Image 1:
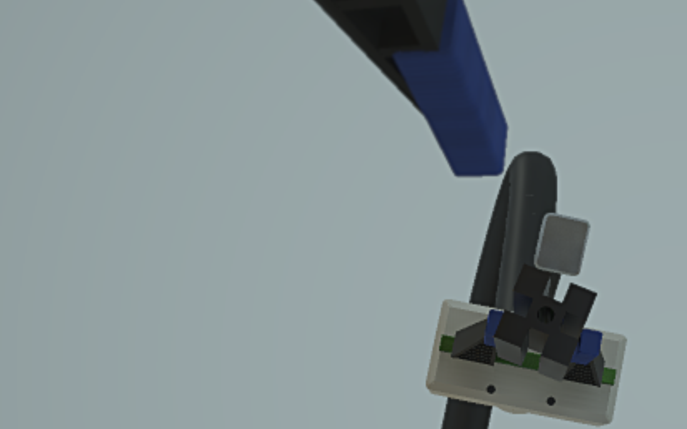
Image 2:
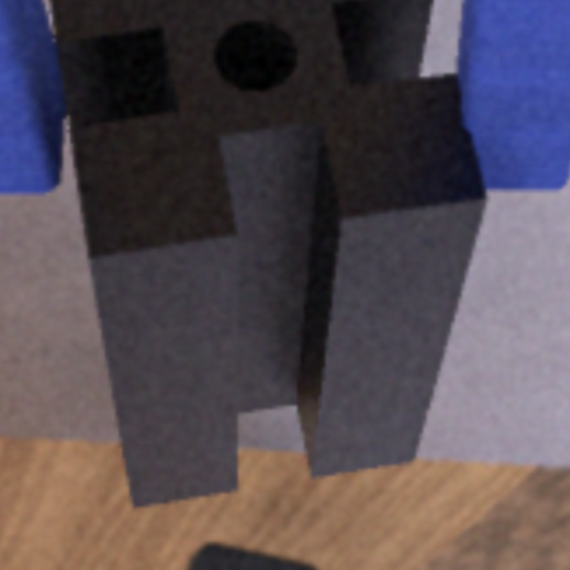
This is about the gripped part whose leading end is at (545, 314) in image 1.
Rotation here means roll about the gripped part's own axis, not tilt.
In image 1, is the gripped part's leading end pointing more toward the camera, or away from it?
toward
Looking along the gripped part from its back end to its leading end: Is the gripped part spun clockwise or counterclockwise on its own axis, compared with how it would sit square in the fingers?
counterclockwise
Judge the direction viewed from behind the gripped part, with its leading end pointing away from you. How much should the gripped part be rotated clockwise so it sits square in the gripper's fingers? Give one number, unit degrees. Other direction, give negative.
11
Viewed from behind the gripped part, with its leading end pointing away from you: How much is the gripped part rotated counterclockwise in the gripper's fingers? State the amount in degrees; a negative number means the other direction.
11
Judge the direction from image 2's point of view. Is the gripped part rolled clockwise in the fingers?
no
